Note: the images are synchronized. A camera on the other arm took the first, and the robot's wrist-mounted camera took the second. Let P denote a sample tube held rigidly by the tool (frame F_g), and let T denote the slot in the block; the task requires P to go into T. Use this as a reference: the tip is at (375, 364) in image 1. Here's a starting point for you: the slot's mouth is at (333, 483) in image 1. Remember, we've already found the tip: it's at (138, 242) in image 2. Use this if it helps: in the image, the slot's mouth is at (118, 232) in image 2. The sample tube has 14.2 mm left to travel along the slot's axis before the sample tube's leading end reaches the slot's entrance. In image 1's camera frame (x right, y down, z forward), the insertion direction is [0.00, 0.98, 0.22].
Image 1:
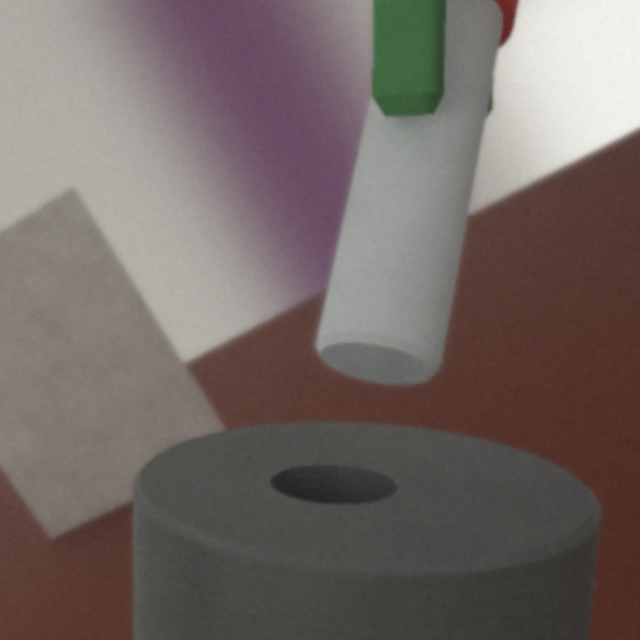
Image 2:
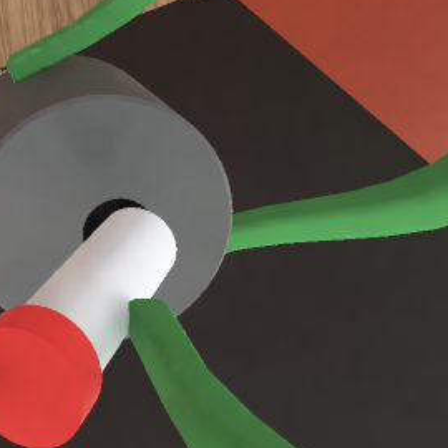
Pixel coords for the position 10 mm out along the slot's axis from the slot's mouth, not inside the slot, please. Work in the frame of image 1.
(336, 398)
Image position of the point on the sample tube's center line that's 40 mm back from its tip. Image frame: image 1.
(437, 58)
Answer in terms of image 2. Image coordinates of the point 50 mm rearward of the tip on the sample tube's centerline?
(28, 379)
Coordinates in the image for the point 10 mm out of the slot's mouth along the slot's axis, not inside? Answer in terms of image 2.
(132, 254)
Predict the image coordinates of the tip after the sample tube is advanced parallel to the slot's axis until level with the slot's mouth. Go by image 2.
(118, 212)
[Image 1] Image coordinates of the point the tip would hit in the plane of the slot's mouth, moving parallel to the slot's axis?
(370, 488)
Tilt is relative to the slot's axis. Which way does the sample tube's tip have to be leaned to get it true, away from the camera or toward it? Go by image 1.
Away
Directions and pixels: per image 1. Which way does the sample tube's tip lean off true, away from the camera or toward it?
Toward
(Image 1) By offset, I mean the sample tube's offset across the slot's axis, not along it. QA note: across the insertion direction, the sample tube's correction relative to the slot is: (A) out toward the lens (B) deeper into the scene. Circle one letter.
B
